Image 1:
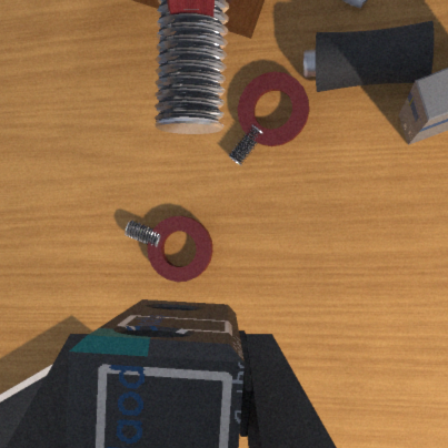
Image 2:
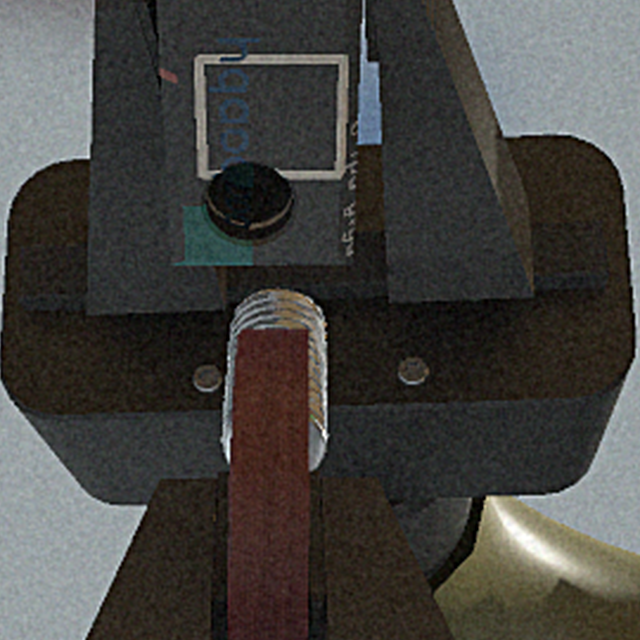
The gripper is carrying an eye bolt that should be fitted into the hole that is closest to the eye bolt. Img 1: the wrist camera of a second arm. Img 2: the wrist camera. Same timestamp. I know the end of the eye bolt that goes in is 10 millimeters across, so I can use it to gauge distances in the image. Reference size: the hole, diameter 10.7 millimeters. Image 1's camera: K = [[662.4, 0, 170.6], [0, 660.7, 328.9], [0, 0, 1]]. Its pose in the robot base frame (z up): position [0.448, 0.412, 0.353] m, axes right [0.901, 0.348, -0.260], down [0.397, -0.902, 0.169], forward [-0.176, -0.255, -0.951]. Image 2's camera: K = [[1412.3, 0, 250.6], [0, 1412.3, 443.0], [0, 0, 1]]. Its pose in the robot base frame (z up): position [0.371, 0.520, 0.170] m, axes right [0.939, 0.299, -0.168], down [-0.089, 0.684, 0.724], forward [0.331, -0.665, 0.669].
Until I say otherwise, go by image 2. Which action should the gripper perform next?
Shift the eye bolt 3.3 mm left and 2.2 mm away from the camera. Then slide it straight in.

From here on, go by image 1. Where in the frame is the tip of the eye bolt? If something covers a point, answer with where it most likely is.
(188, 128)

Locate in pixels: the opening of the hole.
(153, 331)

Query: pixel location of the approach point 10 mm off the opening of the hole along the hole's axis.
(157, 261)

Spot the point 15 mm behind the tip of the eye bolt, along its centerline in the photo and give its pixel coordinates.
(192, 16)

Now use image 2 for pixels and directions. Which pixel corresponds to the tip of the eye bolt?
(278, 325)

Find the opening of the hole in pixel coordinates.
(249, 204)

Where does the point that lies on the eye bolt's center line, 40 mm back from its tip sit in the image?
(270, 607)

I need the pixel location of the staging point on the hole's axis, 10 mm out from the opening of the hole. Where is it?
(248, 248)

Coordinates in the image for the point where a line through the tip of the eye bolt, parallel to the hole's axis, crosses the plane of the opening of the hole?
(277, 188)

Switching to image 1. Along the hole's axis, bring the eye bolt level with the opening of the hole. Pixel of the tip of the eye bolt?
(178, 330)
